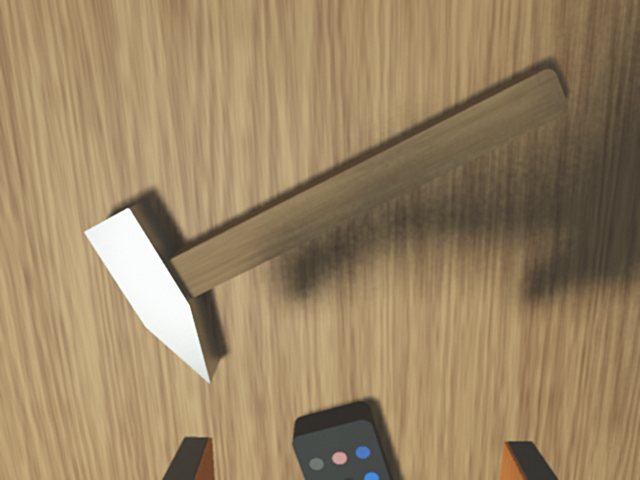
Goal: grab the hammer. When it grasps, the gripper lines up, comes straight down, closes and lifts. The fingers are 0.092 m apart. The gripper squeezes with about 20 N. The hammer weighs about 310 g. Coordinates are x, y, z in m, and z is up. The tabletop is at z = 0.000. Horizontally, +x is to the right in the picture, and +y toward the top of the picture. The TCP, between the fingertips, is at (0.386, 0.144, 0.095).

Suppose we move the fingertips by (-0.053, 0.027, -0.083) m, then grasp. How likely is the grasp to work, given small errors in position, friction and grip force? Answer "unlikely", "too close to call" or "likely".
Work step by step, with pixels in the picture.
Open fingertips: (134, 287) and (332, 289)
Their height above the table: 0.012 m
Way in: a finger hits the hammer at (126, 294).
Answer: unlikely
